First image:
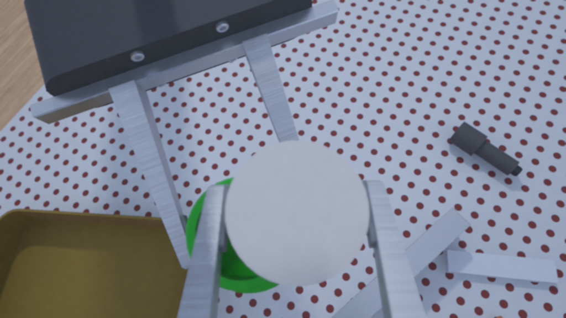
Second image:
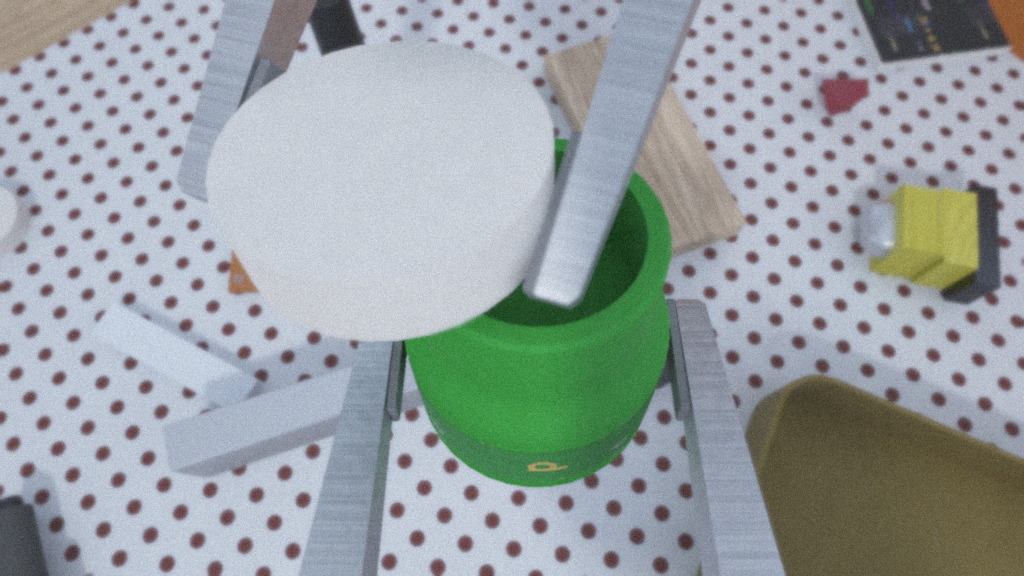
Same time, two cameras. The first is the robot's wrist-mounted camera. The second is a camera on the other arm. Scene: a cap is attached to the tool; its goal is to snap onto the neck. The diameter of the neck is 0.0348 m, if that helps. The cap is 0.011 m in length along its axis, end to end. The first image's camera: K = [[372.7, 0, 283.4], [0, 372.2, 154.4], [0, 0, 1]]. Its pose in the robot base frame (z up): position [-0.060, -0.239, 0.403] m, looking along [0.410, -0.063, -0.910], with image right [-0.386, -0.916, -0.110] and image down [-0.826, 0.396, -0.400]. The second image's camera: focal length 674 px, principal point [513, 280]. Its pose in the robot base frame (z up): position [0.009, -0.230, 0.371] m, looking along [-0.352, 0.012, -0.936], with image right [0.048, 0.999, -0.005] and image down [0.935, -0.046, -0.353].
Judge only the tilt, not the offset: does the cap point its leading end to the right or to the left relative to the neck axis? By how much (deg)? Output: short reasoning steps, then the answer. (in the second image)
Leading end at [399, 210]
10 mm back along its center line: [383, 150]
If it were straight, that would be at [385, 154]
The difference has a component of 2.0 px to the left
At about 8.88 px/mm, that's 2.0 / 8.88 = 0.2 mm
Its back end leans asin(0.2 / 10) = 1° that way, so its leading end points to the right
So: 1° right
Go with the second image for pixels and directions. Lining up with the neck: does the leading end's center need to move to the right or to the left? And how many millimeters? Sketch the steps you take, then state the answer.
Leading end at [399, 210], neck at [537, 230]
Gap along the axis ≈ 3.9 mm
Pushed straight on, it lands at [404, 229]
Its miss has a component of 131.8 px to the left
Scale that way ≈ 7.69 px/mm
Offset = 131.8 / 7.69 = 17.1 mm
So: 17.1 mm right
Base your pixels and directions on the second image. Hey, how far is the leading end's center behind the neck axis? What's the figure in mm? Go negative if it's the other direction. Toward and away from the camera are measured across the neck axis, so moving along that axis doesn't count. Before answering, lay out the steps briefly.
Leading end at [399, 210], neck at [537, 230]
Gap along the axis ≈ 3.9 mm
Pushed straight on, it lands at [404, 229]
Its miss has a component of 16.9 px away from the viewer
Scale that way ≈ 6.14 px/mm
Offset = 16.9 / 6.14 = 2.8 mm
So: 2.8
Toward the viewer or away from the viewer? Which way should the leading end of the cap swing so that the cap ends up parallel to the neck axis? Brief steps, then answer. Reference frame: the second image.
If it were straight, the cap would be seen about 40° from end-on
It's seen about 44° from end-on
Its back end leans 44 - 40 = 4° away from the viewer, so its leading end points toward the viewer
So: Away
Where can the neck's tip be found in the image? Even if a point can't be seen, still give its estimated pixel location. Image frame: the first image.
[241, 231]
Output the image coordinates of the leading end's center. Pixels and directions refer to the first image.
[295, 211]
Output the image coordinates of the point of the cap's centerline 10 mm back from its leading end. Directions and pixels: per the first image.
[297, 211]
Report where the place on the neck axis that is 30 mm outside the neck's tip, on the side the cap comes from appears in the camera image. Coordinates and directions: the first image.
[224, 229]
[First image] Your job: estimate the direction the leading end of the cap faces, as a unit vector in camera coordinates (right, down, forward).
[-0.03, 0.17, 0.98]
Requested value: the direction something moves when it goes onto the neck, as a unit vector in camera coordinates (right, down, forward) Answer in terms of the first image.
[0.02, 0.22, 0.97]
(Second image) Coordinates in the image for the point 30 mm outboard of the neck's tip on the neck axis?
[540, 34]
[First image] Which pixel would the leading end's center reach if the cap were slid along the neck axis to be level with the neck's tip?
[294, 212]
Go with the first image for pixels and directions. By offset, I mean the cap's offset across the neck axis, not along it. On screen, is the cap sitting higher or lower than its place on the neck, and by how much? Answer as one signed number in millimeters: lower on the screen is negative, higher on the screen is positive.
+5.8 mm
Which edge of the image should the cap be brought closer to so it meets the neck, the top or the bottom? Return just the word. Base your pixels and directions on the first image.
bottom
